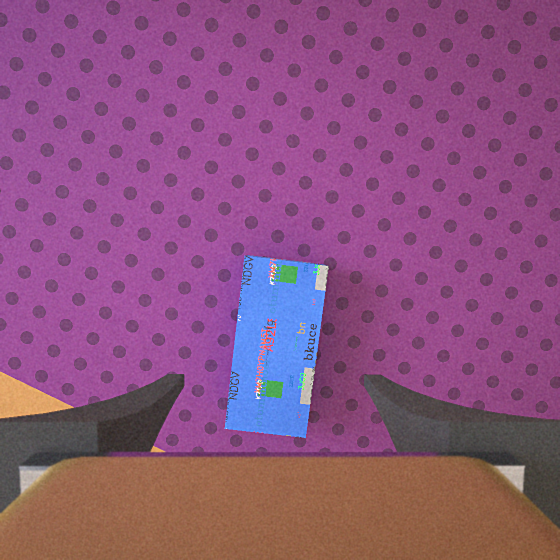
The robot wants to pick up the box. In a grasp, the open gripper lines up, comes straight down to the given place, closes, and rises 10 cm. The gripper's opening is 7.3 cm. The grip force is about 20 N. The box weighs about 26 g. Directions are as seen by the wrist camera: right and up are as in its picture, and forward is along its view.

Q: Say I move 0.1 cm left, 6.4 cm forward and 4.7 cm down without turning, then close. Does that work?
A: No

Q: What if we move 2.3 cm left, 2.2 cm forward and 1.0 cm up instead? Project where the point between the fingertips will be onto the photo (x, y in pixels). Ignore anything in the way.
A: [226, 345]

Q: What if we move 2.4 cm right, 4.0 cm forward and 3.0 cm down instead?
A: [321, 417]

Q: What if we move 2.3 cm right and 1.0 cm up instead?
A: [330, 354]

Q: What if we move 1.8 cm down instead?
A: [274, 425]

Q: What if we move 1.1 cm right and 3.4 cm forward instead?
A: [297, 361]

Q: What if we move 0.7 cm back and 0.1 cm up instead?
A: [274, 382]

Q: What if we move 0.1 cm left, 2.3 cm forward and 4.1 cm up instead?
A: [274, 279]
